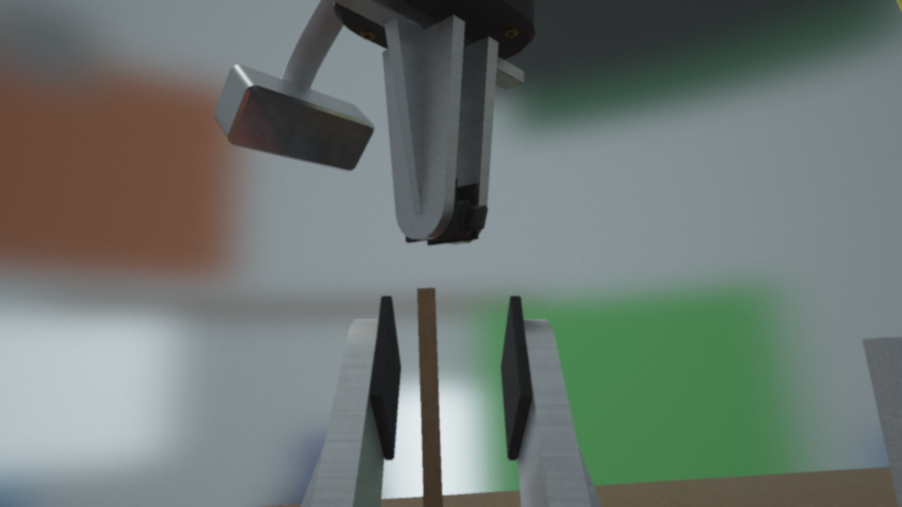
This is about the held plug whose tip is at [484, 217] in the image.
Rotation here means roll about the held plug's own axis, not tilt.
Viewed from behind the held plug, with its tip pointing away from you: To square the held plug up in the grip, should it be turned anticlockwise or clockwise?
clockwise
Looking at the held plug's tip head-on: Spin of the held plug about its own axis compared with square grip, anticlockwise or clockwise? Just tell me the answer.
clockwise
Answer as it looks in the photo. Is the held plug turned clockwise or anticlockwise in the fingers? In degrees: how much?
17° clockwise
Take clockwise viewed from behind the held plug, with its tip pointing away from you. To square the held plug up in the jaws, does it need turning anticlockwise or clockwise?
clockwise
